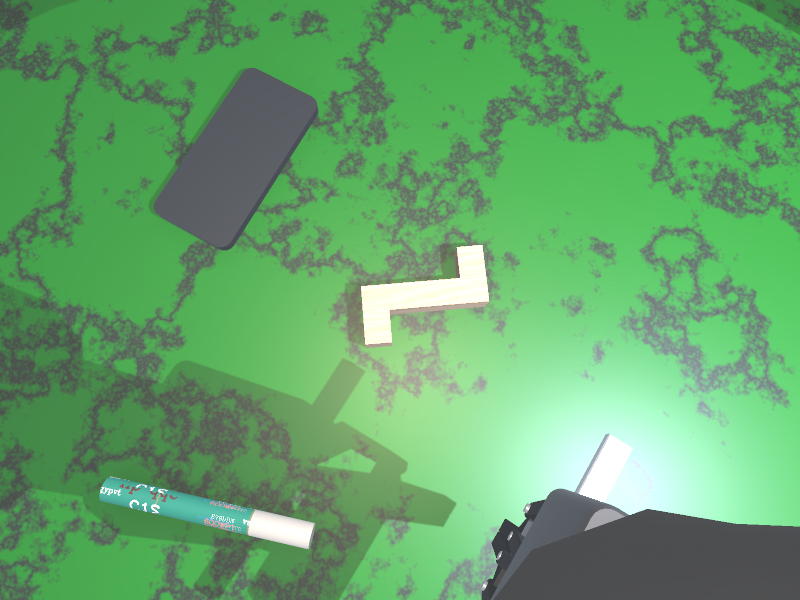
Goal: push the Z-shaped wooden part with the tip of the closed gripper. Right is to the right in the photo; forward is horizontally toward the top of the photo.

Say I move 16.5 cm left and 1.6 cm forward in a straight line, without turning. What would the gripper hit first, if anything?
Nothing
